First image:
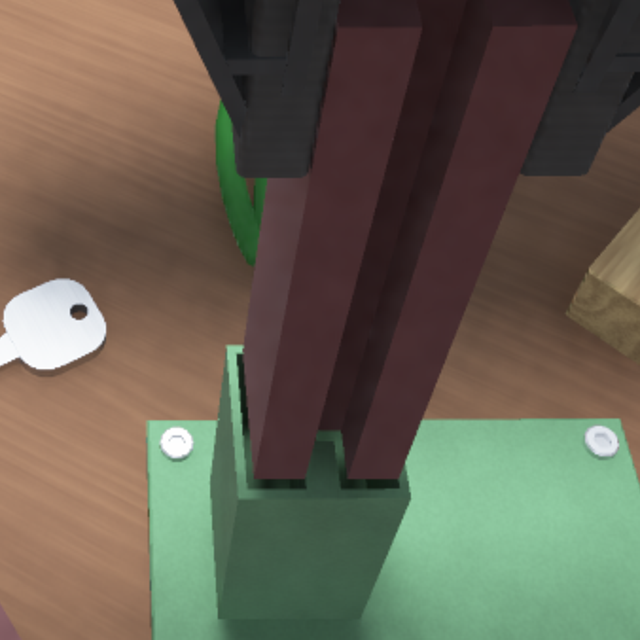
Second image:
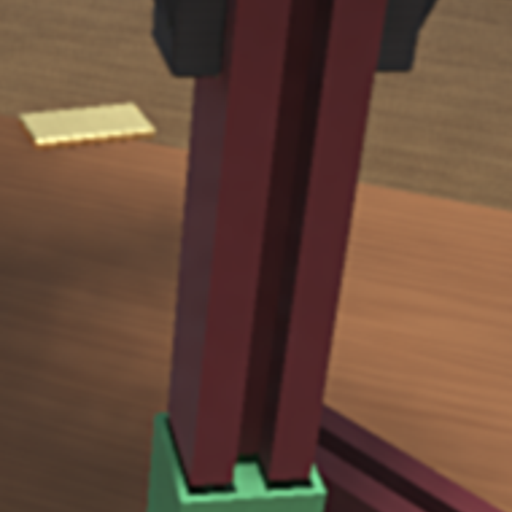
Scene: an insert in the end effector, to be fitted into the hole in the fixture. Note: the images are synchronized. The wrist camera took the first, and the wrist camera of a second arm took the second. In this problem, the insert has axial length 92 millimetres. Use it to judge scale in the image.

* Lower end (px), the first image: (317, 411)
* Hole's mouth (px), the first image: (314, 418)
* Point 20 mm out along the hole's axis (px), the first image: (331, 350)
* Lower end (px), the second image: (236, 443)
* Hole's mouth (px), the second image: (236, 451)
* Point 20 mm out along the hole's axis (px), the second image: (248, 355)
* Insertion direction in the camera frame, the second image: [-0.03, 0.85, 0.53]
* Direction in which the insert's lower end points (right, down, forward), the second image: [-0.03, 0.85, 0.53]
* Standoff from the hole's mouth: 1.9 mm
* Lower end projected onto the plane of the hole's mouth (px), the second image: (235, 451)
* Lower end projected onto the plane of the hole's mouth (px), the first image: (316, 417)
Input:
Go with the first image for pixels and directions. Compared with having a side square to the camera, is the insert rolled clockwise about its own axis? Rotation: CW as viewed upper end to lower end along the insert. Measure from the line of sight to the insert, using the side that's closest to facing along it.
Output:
No
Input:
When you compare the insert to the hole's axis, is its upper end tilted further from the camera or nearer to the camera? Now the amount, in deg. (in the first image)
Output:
0 degrees
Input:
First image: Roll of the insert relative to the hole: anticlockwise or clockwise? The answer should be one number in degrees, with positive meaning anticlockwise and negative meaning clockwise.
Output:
0
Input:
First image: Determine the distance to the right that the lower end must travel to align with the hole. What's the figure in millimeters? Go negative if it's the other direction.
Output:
-0.2
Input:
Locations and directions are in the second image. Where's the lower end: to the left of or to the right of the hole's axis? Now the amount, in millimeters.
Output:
Left, 0.2 mm
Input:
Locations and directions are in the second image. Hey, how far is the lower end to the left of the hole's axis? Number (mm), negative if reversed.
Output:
+0.2
